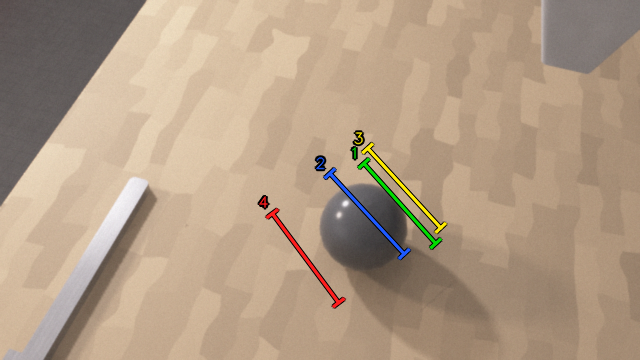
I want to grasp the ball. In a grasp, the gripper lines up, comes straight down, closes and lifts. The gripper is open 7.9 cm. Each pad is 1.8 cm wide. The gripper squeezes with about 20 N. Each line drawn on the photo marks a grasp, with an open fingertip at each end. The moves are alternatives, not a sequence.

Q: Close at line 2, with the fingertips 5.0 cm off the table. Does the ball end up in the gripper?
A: No

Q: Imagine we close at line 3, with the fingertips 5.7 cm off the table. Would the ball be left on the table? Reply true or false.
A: true
